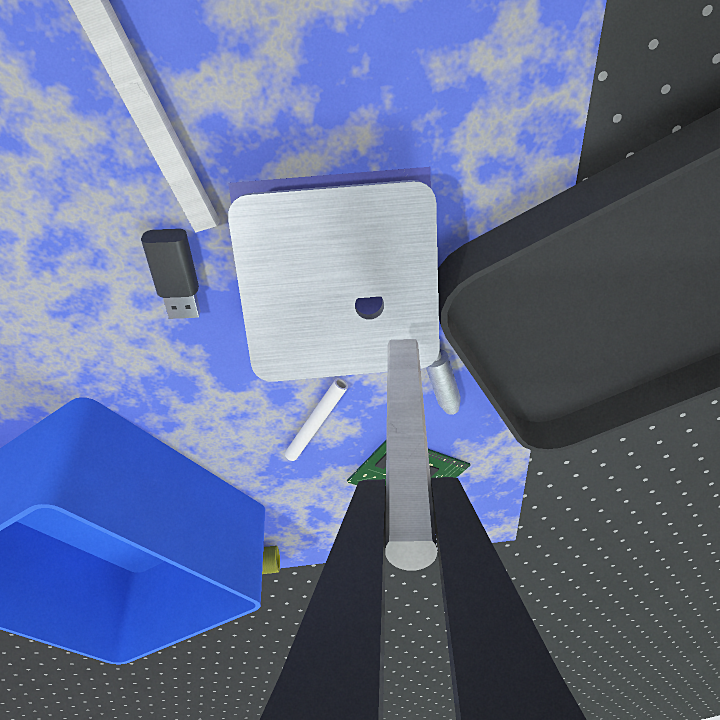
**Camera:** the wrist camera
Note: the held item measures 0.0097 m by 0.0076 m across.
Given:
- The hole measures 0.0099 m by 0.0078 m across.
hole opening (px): [369, 305]
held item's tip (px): [403, 347]
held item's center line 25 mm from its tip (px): [404, 388]
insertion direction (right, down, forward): [-0.05, -0.38, 0.92]
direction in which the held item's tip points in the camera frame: [0.05, -0.47, 0.88]
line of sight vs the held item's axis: 27°
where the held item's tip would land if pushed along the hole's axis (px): [396, 328]
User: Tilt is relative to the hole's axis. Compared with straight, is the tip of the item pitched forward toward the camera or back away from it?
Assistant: The tip is pitched forward toward the camera.
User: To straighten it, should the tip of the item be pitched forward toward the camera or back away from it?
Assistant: The tip should be pitched back away from the camera.
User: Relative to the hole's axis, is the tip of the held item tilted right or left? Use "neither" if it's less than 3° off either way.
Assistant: right
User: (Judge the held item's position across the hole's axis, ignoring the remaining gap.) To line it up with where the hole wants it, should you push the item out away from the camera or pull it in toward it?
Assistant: Pull in
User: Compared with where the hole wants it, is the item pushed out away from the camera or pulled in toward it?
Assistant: Pushed out
